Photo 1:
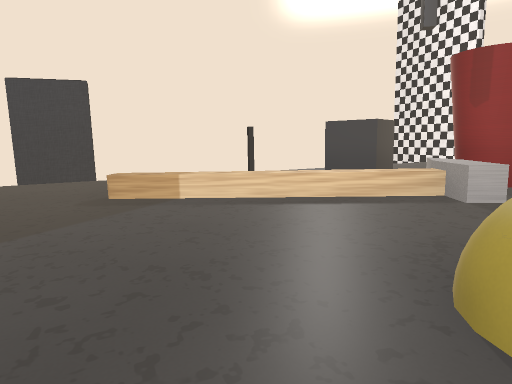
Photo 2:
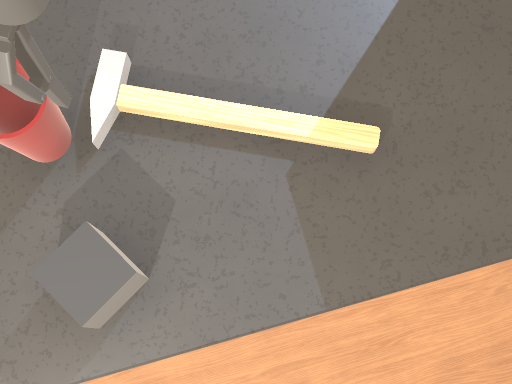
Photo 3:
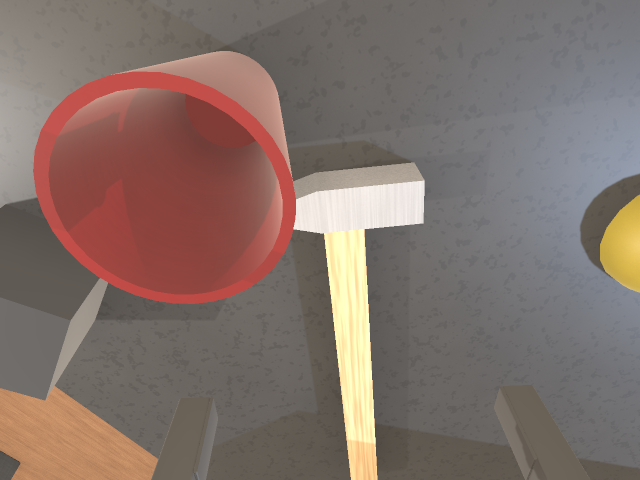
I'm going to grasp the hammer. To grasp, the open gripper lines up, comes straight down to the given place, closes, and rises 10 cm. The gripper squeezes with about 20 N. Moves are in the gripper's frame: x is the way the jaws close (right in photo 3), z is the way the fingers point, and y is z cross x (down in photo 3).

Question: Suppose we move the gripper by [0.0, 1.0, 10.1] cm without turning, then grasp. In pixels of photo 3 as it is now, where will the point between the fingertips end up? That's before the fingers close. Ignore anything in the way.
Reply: [335, 243]

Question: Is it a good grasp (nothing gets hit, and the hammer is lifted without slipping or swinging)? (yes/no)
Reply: no

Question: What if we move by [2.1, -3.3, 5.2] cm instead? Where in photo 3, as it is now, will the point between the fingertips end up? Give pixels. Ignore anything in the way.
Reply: [404, 210]

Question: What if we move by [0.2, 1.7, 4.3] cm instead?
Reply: [350, 337]
